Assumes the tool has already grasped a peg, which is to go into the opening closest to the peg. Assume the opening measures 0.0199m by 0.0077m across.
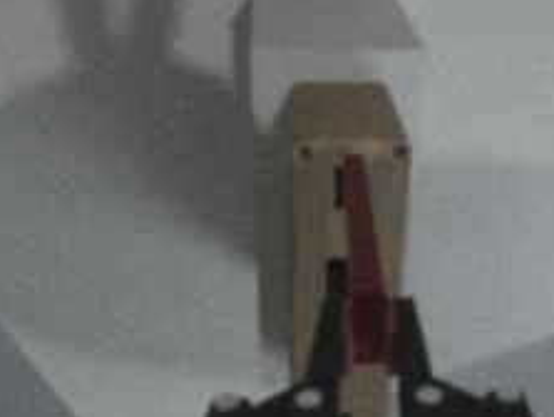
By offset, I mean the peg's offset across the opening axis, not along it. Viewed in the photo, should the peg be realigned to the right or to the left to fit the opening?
Left
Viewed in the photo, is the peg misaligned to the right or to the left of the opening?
Right
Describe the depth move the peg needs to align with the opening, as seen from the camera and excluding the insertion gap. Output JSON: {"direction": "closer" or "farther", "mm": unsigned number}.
{"direction": "farther", "mm": 15}
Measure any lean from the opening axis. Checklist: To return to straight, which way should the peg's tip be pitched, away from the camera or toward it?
The tip should be pitched 9.9° toward the camera.
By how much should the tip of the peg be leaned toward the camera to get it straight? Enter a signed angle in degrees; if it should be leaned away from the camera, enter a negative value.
9.9°
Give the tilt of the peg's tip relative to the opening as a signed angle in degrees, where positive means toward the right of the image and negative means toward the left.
+2.3°
